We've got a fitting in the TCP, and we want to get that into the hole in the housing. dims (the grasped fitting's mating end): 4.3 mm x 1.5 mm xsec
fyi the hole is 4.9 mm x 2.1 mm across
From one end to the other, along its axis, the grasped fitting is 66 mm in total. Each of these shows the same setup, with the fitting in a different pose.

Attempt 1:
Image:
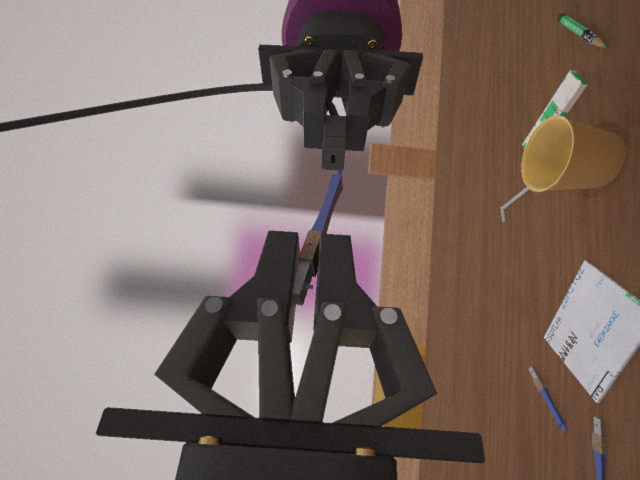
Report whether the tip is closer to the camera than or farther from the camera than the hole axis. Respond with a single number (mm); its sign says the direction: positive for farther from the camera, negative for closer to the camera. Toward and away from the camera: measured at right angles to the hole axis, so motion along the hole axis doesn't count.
0
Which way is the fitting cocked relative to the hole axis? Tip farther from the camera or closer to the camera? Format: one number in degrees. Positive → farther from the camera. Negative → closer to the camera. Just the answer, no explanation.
7
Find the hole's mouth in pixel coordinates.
x=333, y=159

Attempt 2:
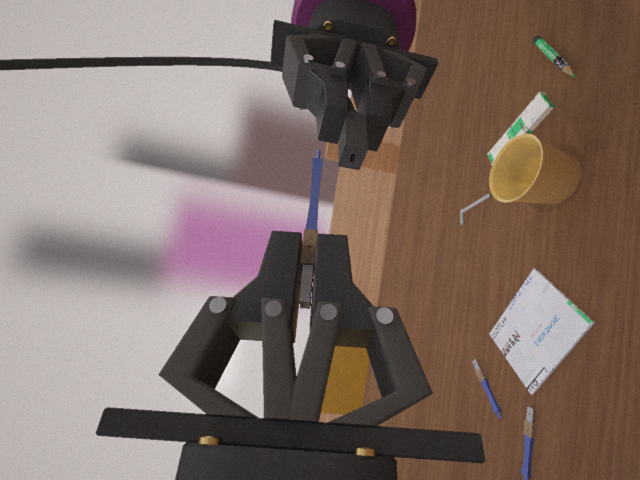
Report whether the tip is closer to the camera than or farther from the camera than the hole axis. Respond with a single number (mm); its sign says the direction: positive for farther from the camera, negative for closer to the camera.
-6
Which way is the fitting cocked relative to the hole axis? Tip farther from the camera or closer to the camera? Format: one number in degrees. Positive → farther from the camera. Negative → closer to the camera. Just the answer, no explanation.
-2
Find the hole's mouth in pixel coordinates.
x=352, y=158

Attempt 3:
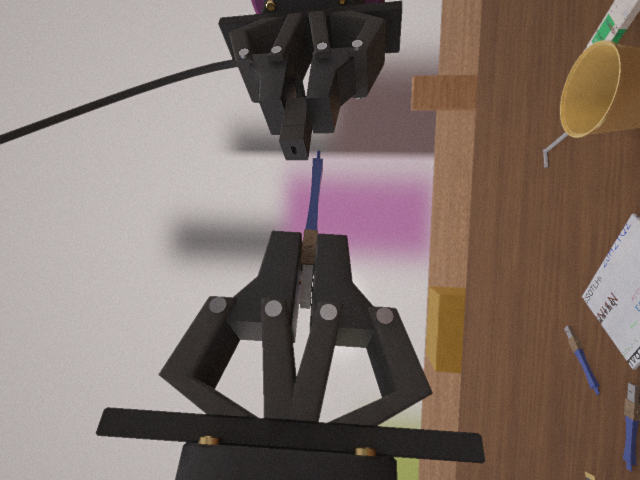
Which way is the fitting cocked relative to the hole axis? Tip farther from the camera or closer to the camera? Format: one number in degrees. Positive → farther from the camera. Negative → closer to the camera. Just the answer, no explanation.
5
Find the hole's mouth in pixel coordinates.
x=294, y=150

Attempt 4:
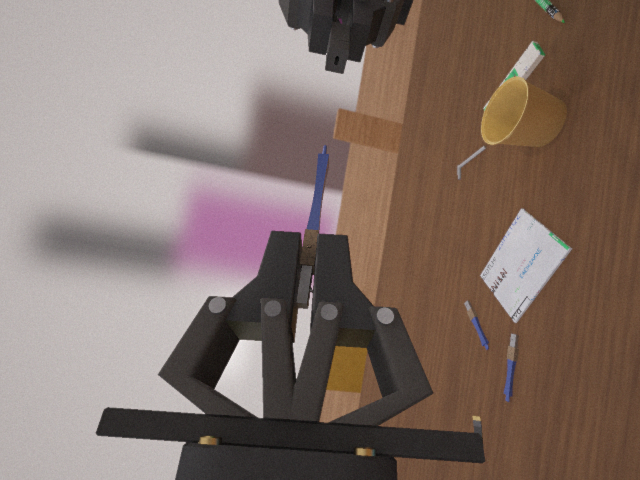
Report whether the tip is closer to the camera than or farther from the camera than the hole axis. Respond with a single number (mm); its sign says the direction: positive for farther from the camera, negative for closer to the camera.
-2
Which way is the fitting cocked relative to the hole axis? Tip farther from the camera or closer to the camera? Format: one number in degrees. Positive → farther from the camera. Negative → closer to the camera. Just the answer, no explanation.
-4
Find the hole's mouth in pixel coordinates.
x=336, y=60

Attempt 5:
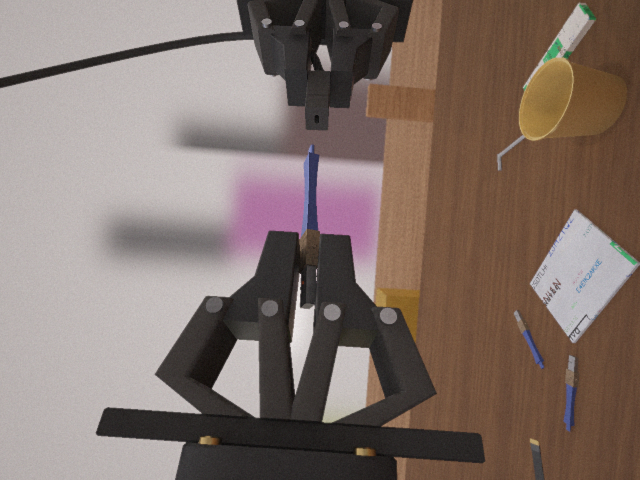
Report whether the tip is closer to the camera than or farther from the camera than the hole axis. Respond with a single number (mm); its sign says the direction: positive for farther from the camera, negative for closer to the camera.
-3
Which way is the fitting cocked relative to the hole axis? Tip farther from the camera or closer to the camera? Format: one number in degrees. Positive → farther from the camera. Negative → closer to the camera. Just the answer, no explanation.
0
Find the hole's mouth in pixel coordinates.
x=316, y=119

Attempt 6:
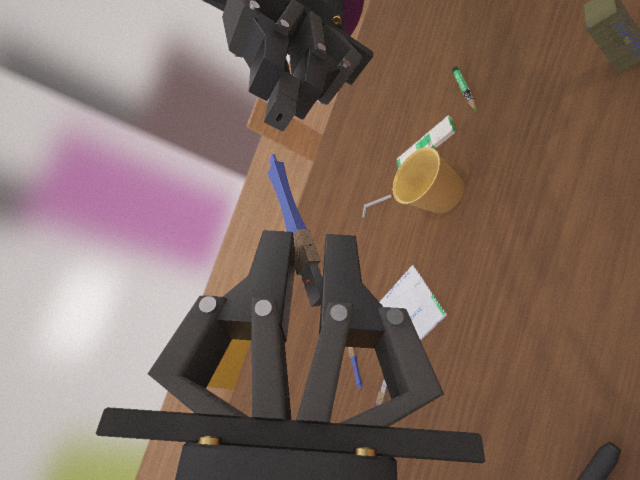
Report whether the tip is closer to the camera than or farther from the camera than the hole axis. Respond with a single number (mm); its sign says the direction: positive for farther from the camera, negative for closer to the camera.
0
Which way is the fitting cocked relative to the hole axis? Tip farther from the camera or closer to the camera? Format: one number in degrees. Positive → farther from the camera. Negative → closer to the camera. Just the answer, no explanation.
6
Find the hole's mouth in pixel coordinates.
x=279, y=117

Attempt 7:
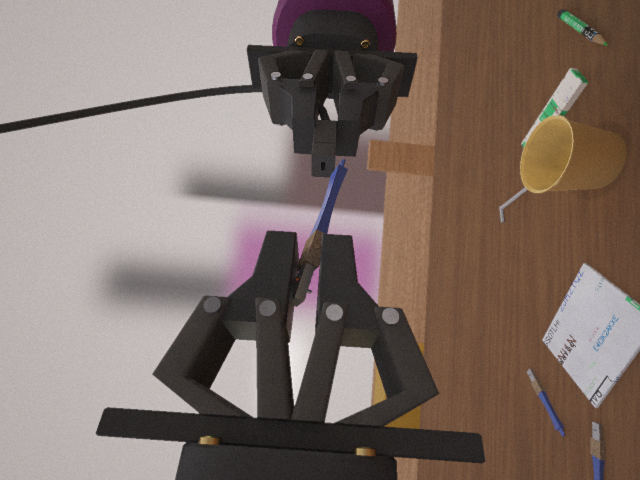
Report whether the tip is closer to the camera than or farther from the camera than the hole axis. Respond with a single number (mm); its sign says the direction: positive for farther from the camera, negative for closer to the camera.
-4
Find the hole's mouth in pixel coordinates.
x=323, y=166

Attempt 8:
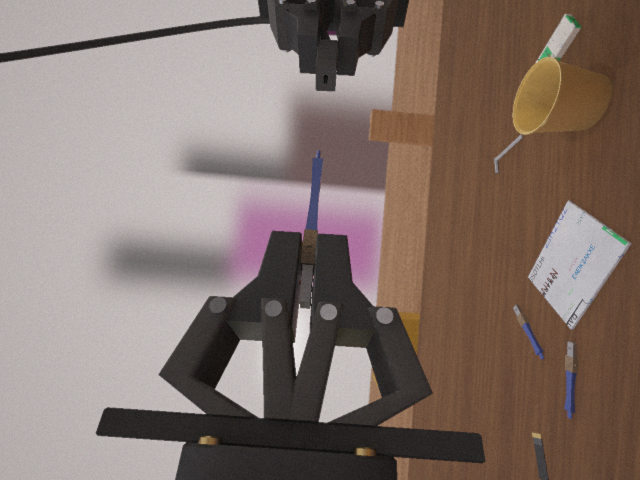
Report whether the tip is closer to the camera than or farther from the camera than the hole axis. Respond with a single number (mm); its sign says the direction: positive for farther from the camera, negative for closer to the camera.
0
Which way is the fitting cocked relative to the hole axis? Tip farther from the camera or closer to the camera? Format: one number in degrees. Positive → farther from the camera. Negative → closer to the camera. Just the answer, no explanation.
0
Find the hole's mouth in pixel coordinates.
x=325, y=79
